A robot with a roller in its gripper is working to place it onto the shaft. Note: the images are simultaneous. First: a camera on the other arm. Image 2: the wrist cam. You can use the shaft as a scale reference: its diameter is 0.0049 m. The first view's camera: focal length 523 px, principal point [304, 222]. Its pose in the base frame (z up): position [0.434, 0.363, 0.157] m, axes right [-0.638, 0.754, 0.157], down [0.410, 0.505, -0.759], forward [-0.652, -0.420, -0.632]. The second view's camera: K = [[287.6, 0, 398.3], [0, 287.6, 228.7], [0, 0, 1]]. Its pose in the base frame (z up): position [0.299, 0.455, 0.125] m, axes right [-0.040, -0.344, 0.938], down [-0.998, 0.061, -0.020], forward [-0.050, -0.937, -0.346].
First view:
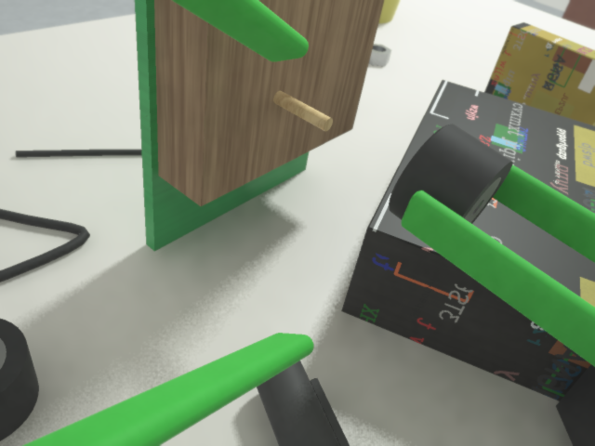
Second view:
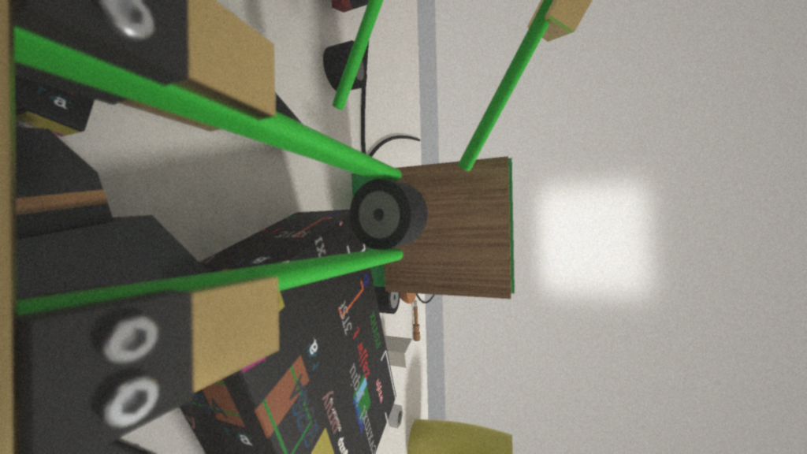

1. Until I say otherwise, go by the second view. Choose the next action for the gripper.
Tilt the roller's rear end 7° toward the viewer, pivoting on its leading end. Shift the roller 0.0025 m away from the viewer. Then push it straight on.
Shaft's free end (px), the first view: [328, 124]
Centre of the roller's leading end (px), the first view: [420, 168]
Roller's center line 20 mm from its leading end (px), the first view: [475, 205]
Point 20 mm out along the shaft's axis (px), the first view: [375, 151]
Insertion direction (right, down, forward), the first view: [-0.75, -0.50, 0.42]
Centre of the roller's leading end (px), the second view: [399, 214]
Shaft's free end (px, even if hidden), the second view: [414, 213]
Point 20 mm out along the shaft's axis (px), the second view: [404, 214]
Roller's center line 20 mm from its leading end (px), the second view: [379, 214]
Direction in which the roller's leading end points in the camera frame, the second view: [0.45, -0.06, 0.89]
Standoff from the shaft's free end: 0.0364 m
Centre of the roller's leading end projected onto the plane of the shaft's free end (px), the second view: [418, 213]
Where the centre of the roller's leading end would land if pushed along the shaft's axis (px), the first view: [329, 118]

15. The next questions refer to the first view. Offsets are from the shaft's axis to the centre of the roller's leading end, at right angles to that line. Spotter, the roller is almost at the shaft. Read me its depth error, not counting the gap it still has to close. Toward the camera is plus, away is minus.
+1.6 mm

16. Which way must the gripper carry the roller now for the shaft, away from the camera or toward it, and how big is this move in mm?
Away from the camera, 1.6 mm.
